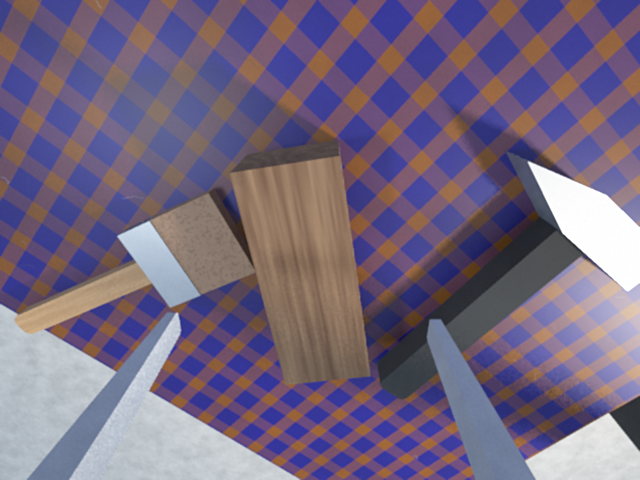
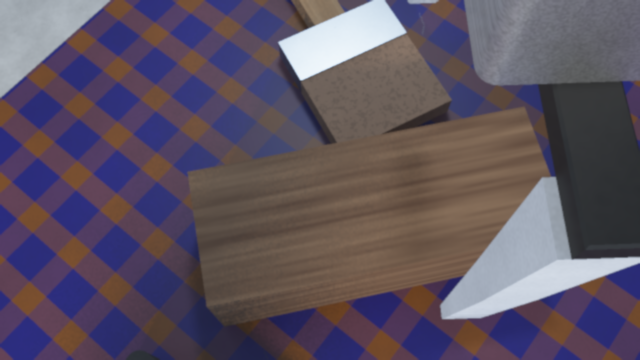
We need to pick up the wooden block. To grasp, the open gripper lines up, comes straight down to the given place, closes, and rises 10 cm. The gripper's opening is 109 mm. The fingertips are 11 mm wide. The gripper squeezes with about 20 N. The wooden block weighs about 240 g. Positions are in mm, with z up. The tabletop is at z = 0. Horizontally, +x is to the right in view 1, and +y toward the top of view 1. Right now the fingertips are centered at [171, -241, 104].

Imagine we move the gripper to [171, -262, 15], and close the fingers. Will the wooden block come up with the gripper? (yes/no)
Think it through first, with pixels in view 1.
Open fingertips: [232, 267] and [393, 271]
Their height above the table: 15 mm
Way in: clear.
The fingers overlap it by 32 mm from their tips.
Width at the pads: 60 mm
Once gripped, the pads press on it about 10° from head-on.
Weight: about 240 g
Center of mass: [310, 268], 6 mm horizontally from the middle of where it's gripped
The pads can hold that.
Answer: yes
